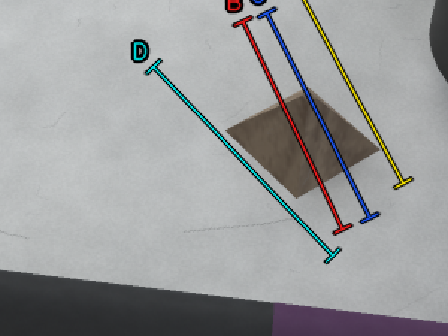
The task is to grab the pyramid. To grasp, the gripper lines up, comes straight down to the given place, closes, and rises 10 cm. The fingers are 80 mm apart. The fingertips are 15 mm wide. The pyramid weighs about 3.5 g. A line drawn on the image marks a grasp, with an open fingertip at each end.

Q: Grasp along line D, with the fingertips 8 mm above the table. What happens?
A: The fingers miss it, and close on air.
